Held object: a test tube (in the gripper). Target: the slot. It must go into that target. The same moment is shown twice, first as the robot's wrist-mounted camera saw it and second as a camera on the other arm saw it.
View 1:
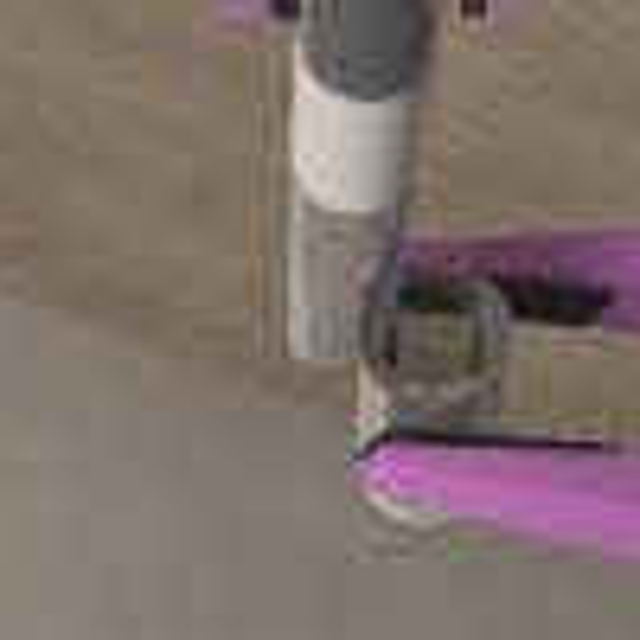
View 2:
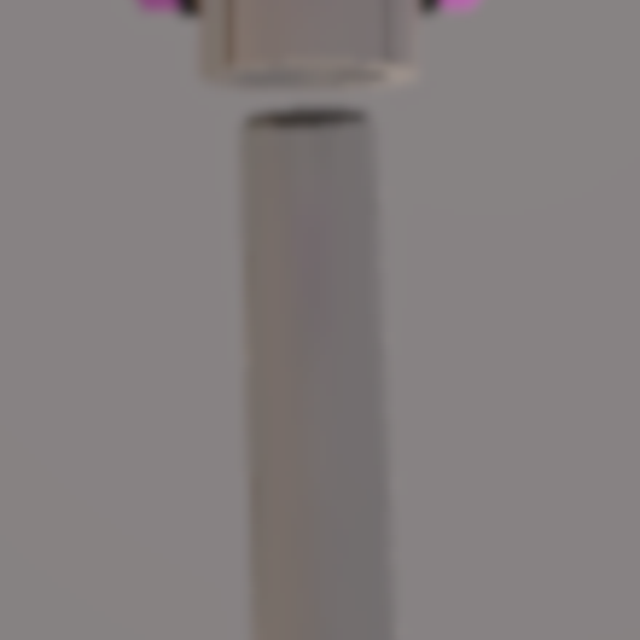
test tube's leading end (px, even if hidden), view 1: x=338, y=327
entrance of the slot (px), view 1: x=435, y=333
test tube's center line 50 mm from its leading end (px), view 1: x=358, y=132
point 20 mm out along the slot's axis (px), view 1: x=441, y=263
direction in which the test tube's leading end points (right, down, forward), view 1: [-0.14, 0.46, 0.88]
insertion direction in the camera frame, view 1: [-0.09, 0.47, 0.88]
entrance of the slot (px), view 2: x=310, y=77
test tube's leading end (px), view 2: x=308, y=117
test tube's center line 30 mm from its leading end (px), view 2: x=321, y=510
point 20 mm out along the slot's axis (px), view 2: x=314, y=351
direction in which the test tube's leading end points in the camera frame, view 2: [-0.05, -0.98, 0.21]
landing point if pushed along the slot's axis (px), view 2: x=308, y=93
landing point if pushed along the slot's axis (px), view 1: x=339, y=333

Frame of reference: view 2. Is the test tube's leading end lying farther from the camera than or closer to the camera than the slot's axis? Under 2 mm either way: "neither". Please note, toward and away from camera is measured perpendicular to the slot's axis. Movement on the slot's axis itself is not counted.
farther

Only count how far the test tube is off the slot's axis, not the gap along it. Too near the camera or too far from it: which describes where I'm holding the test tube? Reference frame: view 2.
Too far from it.

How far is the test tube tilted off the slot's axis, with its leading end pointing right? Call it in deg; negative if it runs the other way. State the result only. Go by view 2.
-1

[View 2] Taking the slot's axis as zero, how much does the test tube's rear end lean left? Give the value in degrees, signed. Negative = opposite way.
-1

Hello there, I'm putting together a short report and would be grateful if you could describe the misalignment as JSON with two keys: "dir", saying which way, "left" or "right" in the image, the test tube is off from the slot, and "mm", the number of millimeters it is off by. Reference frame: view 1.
{"dir": "left", "mm": 10}

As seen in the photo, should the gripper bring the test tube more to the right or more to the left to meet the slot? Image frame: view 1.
It should bring it more to the right.

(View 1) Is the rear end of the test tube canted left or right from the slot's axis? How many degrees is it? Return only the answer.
right, 3°
